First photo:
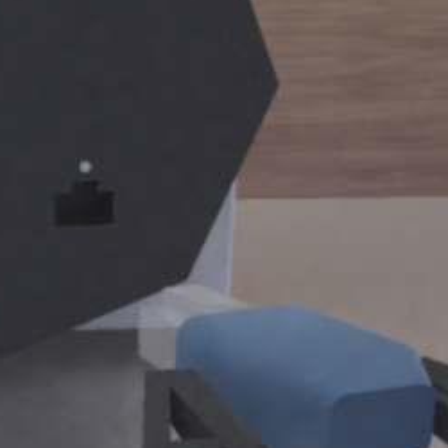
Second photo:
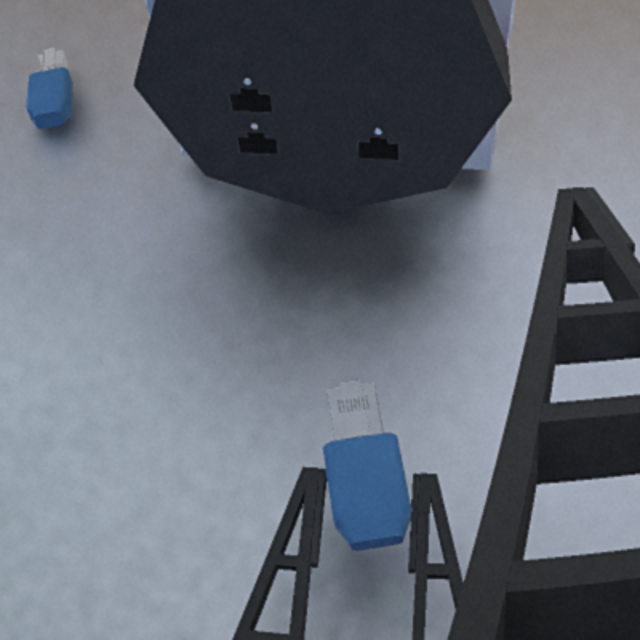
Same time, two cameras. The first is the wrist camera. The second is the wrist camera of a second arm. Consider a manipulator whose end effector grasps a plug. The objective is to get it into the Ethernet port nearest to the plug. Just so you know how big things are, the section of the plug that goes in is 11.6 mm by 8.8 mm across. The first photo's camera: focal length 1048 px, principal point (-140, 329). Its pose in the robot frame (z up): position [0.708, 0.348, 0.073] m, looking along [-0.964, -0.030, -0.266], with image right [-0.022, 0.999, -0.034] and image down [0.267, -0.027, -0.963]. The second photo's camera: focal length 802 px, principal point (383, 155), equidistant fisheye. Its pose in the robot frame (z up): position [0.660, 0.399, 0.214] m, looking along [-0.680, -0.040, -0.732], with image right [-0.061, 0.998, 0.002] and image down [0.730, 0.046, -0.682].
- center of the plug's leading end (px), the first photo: (179, 326)
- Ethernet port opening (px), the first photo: (84, 208)
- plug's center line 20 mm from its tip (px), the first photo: (265, 369)
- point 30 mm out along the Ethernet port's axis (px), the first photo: (115, 235)
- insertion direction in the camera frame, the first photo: [0.02, -0.27, 0.96]
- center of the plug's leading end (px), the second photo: (351, 390)
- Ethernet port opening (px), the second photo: (378, 151)
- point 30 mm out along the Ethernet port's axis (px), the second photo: (371, 229)
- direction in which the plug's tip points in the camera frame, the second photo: [-0.17, -0.72, 0.68]
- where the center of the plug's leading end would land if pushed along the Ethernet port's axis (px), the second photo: (373, 158)
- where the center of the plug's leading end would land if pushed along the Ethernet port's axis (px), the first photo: (75, 225)
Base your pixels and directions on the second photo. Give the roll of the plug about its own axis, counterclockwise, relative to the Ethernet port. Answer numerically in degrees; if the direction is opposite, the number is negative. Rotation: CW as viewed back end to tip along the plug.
2
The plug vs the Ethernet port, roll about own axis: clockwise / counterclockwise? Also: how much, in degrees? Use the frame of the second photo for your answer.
2° counterclockwise
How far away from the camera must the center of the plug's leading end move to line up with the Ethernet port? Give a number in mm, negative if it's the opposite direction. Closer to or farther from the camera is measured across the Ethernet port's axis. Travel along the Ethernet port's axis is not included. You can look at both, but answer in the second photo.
-3.5
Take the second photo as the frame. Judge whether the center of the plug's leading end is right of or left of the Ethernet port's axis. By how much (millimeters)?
1.4 mm left
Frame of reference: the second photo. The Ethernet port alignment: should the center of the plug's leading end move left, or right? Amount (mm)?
1.4 mm right
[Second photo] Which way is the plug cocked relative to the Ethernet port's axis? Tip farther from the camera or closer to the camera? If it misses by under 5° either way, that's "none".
none
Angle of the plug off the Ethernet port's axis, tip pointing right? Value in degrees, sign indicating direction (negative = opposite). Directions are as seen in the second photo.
-13
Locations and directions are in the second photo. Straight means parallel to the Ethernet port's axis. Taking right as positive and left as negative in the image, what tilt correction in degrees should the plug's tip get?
13°
